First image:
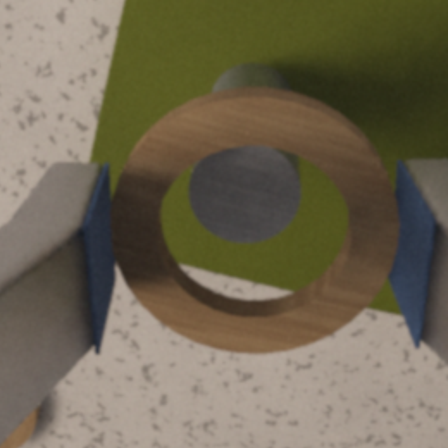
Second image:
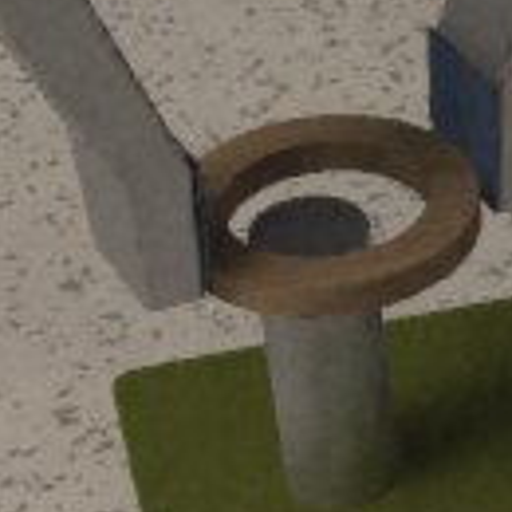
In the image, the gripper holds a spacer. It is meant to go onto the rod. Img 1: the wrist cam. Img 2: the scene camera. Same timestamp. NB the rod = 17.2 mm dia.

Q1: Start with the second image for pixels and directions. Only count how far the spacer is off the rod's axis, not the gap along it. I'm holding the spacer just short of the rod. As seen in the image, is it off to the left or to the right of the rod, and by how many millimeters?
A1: To the right, 3 mm
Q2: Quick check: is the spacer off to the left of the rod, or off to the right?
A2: It's off to the right.
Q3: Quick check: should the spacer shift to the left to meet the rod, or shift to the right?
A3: It should shift to the left.
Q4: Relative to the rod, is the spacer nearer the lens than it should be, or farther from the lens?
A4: Nearer
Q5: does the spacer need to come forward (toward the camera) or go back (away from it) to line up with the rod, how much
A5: back, 3 mm
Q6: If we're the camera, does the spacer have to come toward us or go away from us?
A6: away from us
